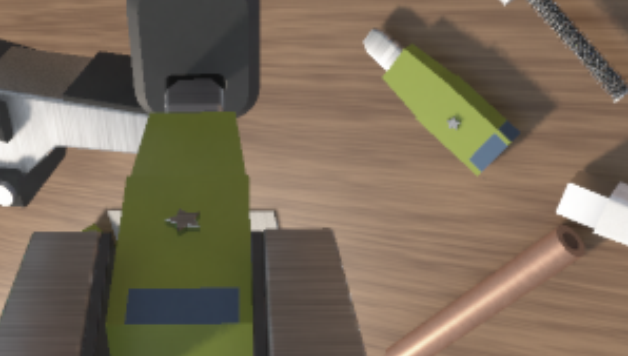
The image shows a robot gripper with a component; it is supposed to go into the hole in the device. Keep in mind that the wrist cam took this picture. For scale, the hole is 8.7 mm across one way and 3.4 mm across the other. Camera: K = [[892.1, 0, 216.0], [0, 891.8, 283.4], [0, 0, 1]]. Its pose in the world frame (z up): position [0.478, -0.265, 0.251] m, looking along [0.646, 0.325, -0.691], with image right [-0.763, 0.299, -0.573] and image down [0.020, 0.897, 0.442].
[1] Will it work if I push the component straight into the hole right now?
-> Yes. It's lined up and straight, so push it straight in.
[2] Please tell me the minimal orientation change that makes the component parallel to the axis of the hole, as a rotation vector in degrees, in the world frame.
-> [0, 0, 0]
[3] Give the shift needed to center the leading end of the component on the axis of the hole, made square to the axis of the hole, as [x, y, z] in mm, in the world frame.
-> [0.0, 0.0, 0.0]
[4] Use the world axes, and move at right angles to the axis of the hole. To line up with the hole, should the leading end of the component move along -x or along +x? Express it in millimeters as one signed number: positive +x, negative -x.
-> 0.0
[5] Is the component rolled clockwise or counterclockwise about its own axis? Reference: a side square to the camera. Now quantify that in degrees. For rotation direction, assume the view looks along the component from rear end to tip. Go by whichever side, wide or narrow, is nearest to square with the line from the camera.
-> 5° counterclockwise
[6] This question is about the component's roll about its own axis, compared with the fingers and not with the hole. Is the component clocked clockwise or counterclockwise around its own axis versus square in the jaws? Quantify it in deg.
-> 0°
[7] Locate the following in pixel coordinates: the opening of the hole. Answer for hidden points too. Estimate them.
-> (195, 84)
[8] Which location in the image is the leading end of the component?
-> (195, 85)
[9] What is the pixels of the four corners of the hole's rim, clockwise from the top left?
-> (165, 75), (224, 74), (225, 94), (167, 95)
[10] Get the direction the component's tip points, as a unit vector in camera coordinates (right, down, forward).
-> [0.01, -0.69, 0.72]
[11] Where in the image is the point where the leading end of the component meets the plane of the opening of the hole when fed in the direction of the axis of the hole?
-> (195, 84)
